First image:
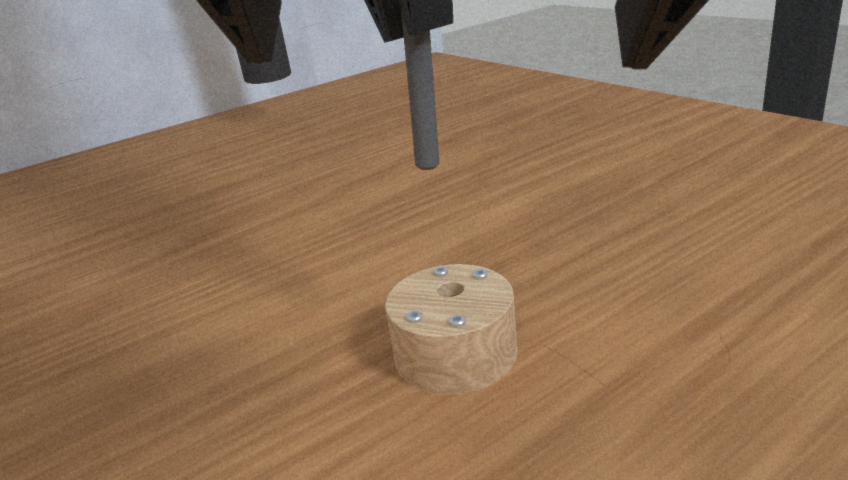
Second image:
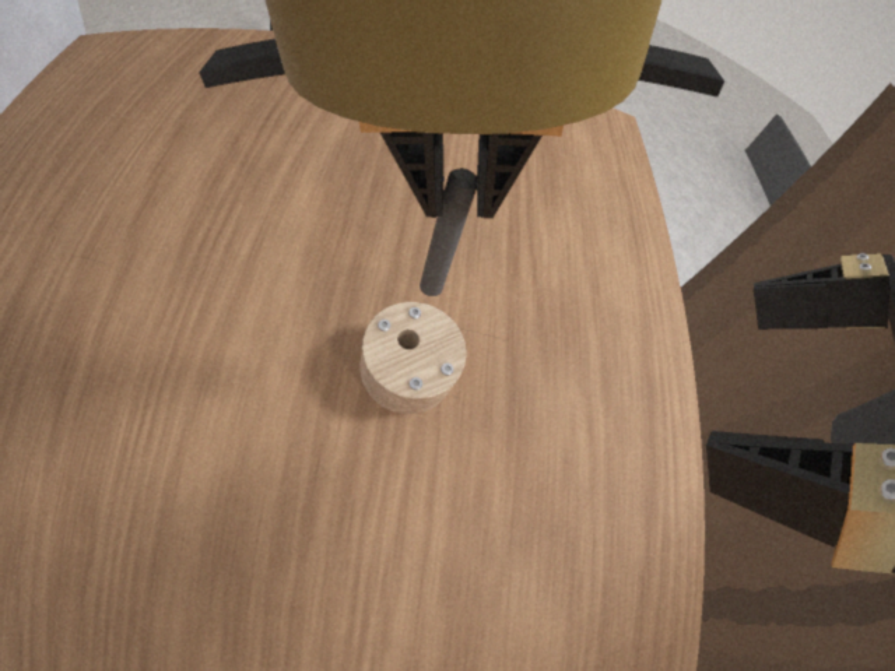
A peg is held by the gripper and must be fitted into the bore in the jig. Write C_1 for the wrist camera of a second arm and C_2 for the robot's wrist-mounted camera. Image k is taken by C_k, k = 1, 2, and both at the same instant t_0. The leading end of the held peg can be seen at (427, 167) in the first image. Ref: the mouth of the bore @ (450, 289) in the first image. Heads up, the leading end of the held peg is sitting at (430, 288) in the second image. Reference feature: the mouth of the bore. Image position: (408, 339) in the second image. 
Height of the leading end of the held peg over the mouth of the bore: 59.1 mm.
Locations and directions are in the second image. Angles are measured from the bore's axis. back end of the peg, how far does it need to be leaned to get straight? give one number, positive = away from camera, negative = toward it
-4°
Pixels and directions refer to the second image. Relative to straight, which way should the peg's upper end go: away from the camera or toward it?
Its upper end should go toward the camera.
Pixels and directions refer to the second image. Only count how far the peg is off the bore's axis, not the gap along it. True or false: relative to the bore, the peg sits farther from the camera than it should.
False
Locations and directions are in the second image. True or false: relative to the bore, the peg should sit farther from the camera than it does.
True
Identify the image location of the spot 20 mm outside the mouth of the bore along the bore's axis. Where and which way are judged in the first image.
(445, 249)
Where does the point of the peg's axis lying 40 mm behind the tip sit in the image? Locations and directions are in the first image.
(419, 62)
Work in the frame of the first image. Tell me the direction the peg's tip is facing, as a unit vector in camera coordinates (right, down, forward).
[0.08, 0.90, 0.42]
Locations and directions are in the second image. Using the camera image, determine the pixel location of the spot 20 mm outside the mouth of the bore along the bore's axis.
(414, 322)
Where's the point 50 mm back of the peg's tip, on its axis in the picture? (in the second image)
(457, 198)
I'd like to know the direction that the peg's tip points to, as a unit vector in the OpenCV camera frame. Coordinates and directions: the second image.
[-0.20, 0.49, 0.85]
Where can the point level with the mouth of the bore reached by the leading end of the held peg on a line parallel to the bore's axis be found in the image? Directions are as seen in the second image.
(409, 347)
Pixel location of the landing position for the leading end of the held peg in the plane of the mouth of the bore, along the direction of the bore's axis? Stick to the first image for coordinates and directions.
(444, 294)
